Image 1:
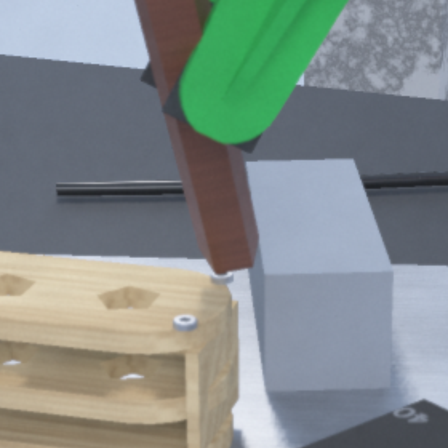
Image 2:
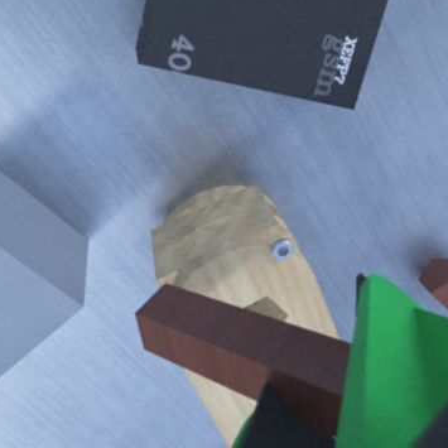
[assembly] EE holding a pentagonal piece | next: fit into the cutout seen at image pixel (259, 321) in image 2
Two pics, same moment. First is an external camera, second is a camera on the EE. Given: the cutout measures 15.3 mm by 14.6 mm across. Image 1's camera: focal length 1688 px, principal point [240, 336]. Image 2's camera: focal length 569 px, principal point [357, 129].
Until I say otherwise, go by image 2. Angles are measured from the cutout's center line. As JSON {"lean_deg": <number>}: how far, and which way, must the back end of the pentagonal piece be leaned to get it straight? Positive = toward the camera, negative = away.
{"lean_deg": -8}
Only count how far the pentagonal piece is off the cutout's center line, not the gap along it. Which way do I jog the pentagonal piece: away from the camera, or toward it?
away
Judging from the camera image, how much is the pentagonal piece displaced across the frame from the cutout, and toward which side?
22 mm toward the left
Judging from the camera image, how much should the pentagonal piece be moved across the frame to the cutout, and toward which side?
22 mm toward the right
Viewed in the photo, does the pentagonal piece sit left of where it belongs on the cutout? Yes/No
Yes
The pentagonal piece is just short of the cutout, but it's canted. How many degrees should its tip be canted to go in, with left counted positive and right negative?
-33°
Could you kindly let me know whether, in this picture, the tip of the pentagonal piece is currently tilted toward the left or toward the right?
The tip is tilted toward the left.
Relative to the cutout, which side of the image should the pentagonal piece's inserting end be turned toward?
Right
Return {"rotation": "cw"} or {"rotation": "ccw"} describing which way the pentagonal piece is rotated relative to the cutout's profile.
{"rotation": "ccw"}
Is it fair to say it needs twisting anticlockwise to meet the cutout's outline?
No
